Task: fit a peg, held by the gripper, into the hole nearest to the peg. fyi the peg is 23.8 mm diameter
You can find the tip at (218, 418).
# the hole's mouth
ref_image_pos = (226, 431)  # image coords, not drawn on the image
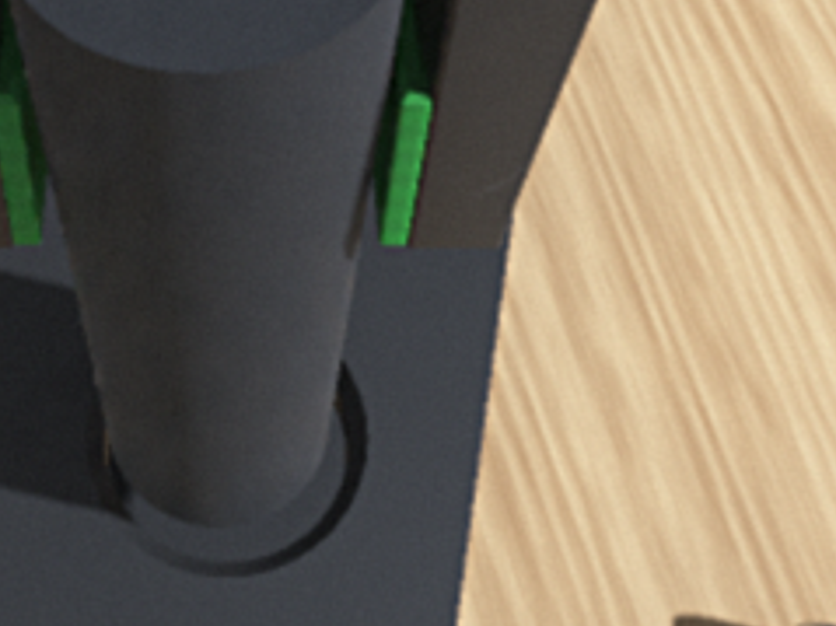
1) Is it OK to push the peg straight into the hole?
Not yet. Swing the peg's rear end 3° toward the viewer, pivoting on its tip. Then push it straight in.
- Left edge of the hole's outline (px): (103, 433)
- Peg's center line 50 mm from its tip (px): (212, 186)
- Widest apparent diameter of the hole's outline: 246 px
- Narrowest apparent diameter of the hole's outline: 240 px
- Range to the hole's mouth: 15.1 cm
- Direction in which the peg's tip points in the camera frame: [0.01, 0.53, 0.85]
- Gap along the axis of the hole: 2.9 mm
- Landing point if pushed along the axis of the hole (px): (218, 425)
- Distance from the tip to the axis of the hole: 1.1 mm
